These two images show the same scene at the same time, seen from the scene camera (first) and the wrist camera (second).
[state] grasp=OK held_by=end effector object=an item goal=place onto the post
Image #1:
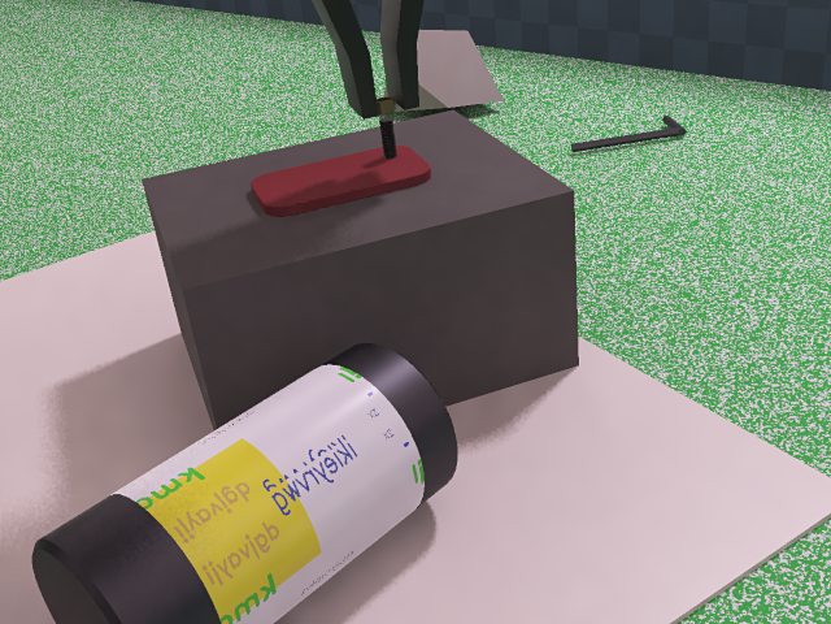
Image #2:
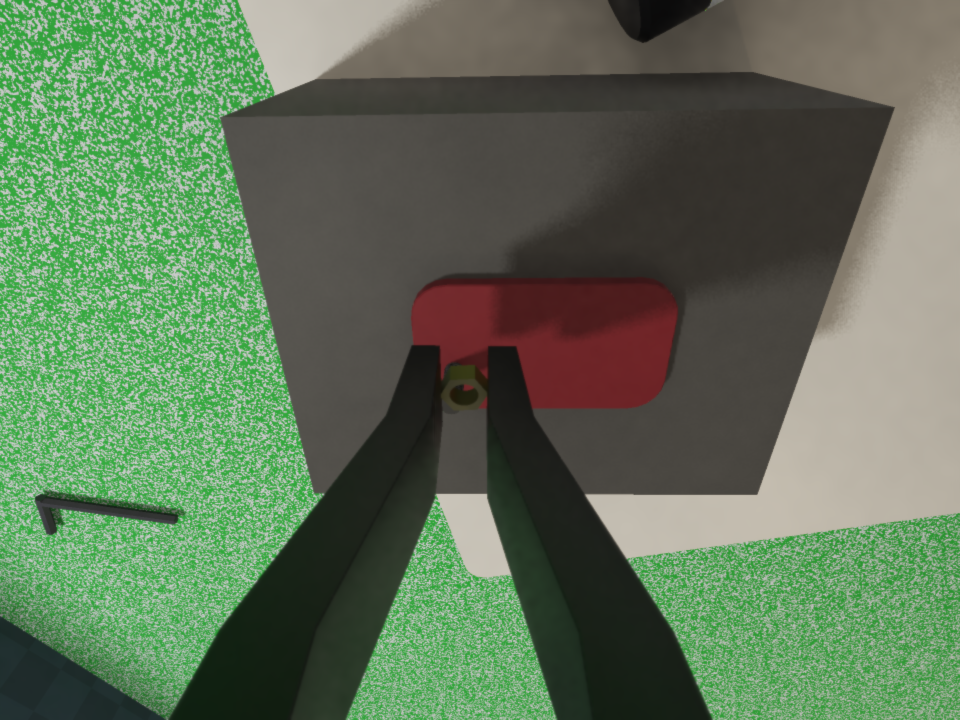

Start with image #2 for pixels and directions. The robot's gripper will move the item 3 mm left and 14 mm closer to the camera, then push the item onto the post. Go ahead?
Not yet. That move goes the wrong way. Tilt the item's back end 2 degrees left and 7 degrees closer to the camera, pivoting on its leading end. Shift the item 3 mm left and 14 mm farther from the camera. Then guide it straight on.
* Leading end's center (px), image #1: [384, 112]
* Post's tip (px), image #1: [385, 119]
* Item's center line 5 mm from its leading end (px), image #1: [382, 99]
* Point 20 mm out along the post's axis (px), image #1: [380, 71]
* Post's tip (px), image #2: [450, 405]
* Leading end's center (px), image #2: [464, 380]
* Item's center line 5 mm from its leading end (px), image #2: [464, 394]
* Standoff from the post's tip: 7 mm
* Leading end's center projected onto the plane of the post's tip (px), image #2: [465, 363]
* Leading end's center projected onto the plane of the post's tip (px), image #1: [386, 129]
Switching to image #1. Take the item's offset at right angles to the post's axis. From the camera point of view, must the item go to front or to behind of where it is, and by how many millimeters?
To behind, 14 mm
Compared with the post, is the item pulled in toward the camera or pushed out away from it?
Pulled in
